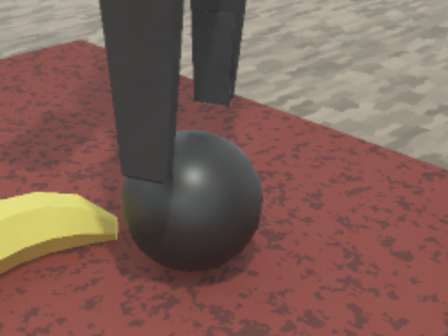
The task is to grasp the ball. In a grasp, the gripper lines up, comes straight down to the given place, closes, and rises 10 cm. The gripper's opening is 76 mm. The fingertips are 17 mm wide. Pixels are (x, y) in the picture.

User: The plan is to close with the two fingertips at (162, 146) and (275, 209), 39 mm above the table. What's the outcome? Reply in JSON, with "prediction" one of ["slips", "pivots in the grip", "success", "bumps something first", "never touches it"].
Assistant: {"prediction": "success"}
